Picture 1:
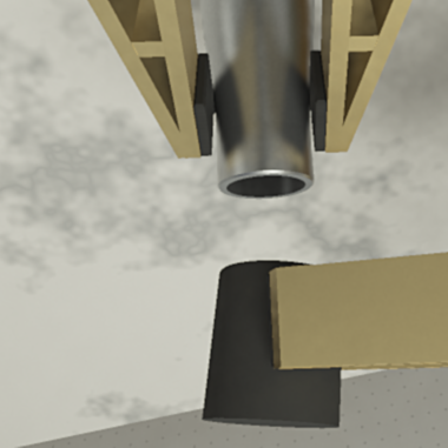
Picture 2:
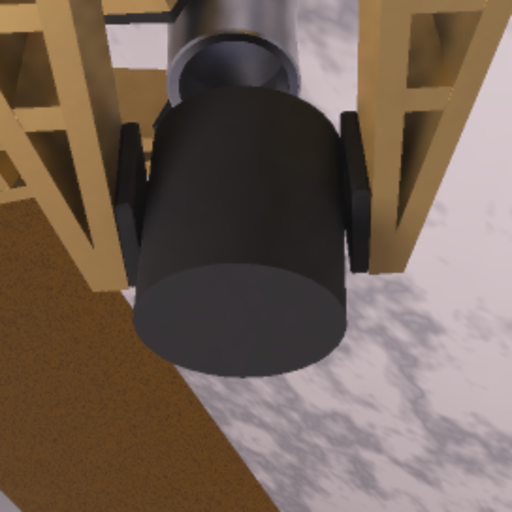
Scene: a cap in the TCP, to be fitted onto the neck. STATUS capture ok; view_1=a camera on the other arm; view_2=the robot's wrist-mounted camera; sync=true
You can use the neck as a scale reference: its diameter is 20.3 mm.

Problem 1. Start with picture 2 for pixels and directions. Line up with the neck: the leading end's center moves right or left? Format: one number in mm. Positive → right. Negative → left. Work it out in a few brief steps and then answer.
Leading end at (248, 151), neck at (234, 88)
Gap along the axis ≈ 18.7 mm
Pushed straight on, it lands at (244, 71)
Its miss has a component of 10.6 px right
Scale that way ≈ 6.71 px/mm
Offset = 10.6 / 6.71 = 1.6 mm
Answer: -1.6

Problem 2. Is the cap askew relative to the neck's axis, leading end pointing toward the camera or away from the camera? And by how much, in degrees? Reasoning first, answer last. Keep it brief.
If it were straight, the cap would be seen about 39° from end-on
It's seen about 48° from end-on
Its tail end leans 48 - 39 = 9° away from the camera, so its leading end points toward the camera
Answer: Toward, 9°

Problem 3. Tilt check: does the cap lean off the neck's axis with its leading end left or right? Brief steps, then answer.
Leading end at (248, 151)
20 mm back along its center line: (242, 272)
If it were straight, that would be at (253, 256)
The difference has a component of 10.7 px left
At about 8.14 px/mm, that's 10.7 / 8.14 = 1.3 mm
Its tail end leans asin(1.3 / 20) = 4° that way, so its leading end points right
Answer: Right

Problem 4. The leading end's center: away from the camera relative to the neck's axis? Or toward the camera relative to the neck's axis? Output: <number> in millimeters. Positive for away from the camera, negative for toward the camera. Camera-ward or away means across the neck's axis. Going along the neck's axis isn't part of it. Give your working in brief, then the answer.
Picture 2: leading end at (248, 151), neck at (234, 88)
Picture 1: leading end at (282, 277), neck at (266, 186)
Let g be the gap along the axis, d the offset away from picture 2's camera, and s the offset to the right in picture 2
s ≈ 1.6 mm
In picture 2 it looks 8.6 mm out along the axis: 0.59 g + 0.81 d - 0.01 s = 8.6
In picture 1 it looks 18.6 mm out along the axis: 0.96 g - 0.08 d + 0.26 s = 18.6
Solving: g = 18.7 mm, d = -3.0 mm
Answer: -3.0
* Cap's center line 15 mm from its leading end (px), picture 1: (276, 352)
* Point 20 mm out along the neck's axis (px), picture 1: (270, 282)
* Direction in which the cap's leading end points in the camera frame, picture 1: [0.05, -0.90, 0.43]
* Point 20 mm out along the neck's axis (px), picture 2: (237, 174)
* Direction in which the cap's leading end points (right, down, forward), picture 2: [-0.02, -0.80, 0.60]
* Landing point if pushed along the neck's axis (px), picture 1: (277, 189)
